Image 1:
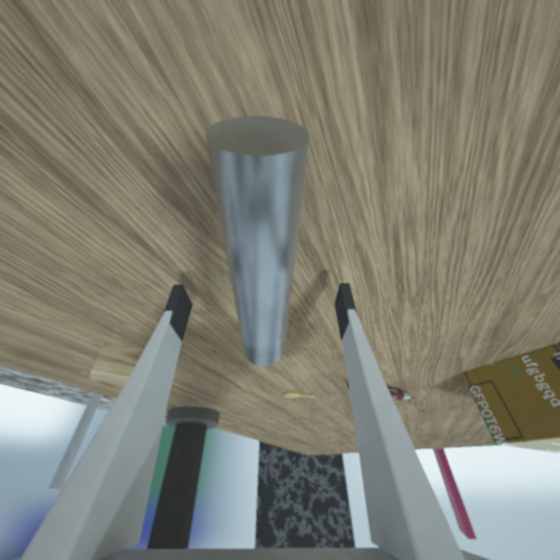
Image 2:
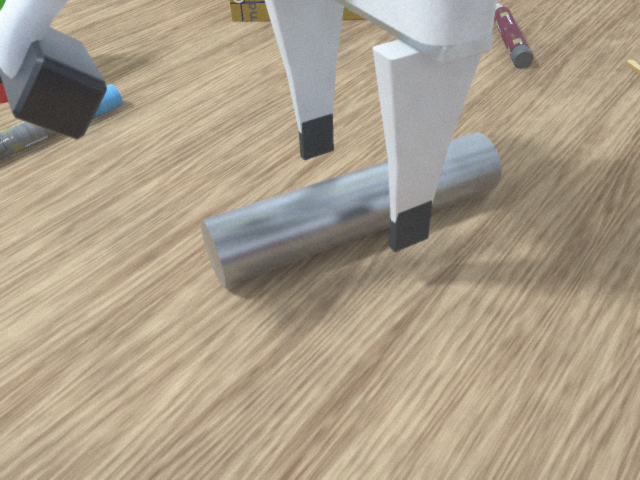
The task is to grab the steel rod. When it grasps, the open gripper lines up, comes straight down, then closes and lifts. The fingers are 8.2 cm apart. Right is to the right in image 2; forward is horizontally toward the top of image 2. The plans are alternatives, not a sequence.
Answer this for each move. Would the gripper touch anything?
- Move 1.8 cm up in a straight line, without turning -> No.
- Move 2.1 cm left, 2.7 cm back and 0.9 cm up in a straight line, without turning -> No.
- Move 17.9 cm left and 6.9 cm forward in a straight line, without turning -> Yes.
